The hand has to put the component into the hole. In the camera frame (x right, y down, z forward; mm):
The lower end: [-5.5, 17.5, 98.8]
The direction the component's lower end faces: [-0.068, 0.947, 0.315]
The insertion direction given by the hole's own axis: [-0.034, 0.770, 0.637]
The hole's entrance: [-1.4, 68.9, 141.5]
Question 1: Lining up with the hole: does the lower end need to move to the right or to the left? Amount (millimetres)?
right, 6.3 mm
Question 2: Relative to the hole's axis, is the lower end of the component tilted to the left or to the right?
left
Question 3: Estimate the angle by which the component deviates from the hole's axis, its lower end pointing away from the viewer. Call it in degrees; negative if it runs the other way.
-21
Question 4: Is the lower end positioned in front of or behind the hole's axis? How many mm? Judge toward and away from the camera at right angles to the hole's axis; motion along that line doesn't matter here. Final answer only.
in front, 0.1 mm
